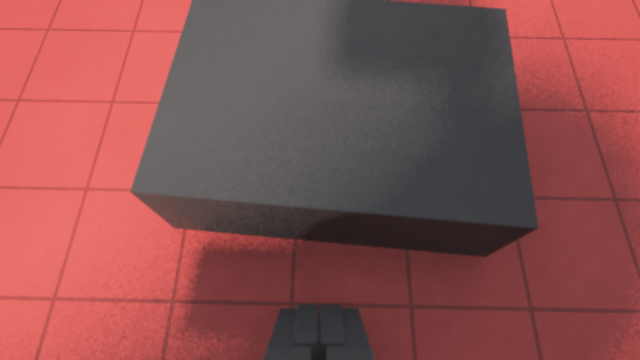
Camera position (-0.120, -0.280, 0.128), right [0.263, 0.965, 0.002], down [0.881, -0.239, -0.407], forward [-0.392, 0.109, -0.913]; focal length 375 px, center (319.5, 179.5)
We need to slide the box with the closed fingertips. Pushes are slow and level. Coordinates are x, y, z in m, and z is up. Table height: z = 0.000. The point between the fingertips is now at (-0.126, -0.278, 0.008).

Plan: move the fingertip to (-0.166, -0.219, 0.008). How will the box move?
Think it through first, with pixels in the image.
The push goes from (319, 324) to (448, 162).
In the image, it goes mostly up.
The center of mass is at (338, 119). Projected to the push's height, it's at (336, 133).
The push's line passes right of the center of mass.
Pushing up, right of the center of mass, turns it counterclockwise.
Answer: It slides, and turns counterclockwise by about 30° (seen from above).
